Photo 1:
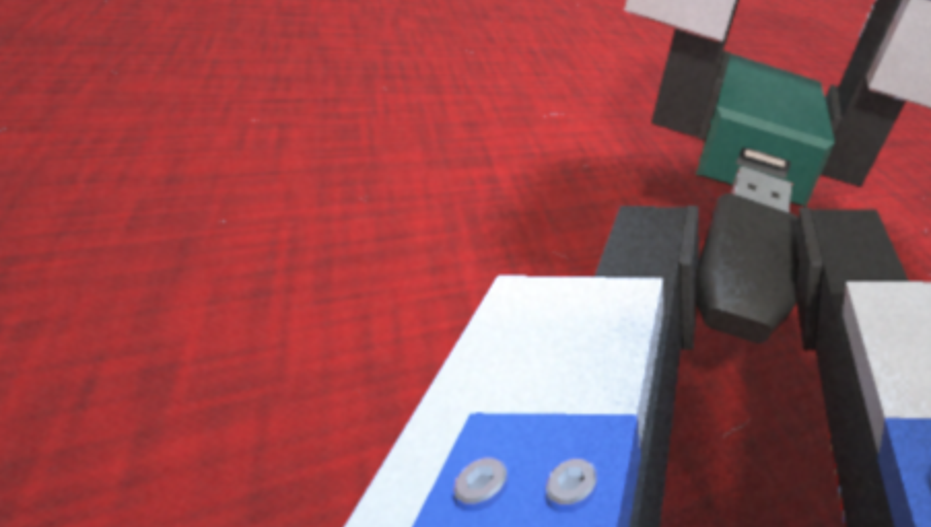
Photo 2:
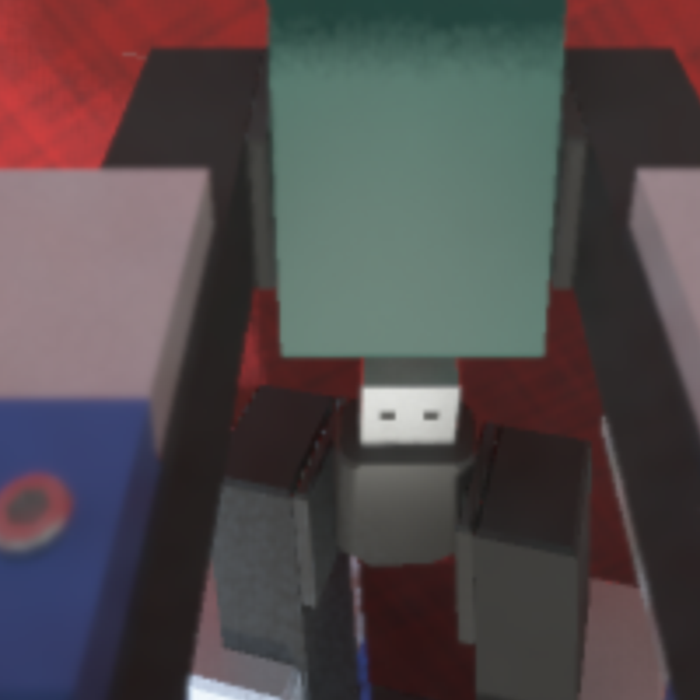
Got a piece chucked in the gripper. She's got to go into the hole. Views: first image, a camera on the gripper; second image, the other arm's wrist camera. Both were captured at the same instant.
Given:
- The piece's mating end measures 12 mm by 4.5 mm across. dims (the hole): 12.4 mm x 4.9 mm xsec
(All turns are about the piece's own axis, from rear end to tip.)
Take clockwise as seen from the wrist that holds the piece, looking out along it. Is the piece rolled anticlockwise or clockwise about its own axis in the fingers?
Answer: Clockwise
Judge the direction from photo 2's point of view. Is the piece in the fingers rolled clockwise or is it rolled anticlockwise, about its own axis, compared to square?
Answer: Anticlockwise
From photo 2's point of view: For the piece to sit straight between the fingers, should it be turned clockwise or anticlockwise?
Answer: Clockwise
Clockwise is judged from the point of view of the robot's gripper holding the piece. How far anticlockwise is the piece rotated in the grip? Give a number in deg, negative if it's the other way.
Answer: -17
